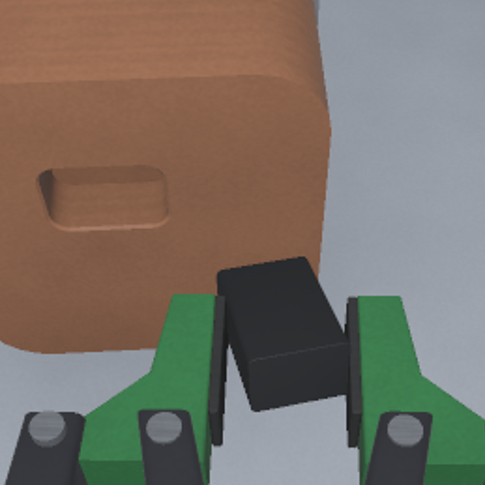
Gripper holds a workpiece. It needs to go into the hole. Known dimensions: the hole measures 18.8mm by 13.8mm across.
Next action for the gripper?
Swing the workpiece's tail end 9 degrees to the left and 20 degrees away from the viewer, pivoting on its tip. Move the workpiece 24.4 mm to the left and 8.0 mm toward the viewer. Then guide it straight in.
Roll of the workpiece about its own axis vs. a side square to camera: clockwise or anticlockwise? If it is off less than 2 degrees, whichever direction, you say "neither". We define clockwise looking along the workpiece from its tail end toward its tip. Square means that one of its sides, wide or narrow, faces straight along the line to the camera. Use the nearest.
Clockwise
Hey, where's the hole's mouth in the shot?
[105, 199]
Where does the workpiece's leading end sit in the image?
[263, 288]
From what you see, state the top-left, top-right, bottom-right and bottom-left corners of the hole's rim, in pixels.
[34, 171], [162, 166], [170, 225], [52, 230]
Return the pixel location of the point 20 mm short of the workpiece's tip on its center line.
[295, 366]
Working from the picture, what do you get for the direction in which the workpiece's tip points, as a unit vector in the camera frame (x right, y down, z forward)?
[-0.24, -0.61, 0.75]
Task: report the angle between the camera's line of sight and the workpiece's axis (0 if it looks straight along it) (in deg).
37 degrees
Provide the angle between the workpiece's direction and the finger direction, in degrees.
22 degrees
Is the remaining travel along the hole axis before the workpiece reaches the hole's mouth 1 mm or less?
No
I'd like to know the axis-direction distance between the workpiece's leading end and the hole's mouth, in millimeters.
11.4 mm
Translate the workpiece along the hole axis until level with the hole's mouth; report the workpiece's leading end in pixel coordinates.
[259, 231]
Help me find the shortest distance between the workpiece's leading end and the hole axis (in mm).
25.7 mm
